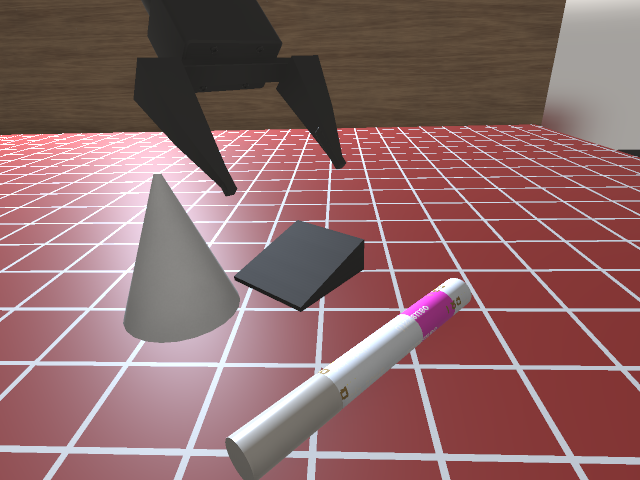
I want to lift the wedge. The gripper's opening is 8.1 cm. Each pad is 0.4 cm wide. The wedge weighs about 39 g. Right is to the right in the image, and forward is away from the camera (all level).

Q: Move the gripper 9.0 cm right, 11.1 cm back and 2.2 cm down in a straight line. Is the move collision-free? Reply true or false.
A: true
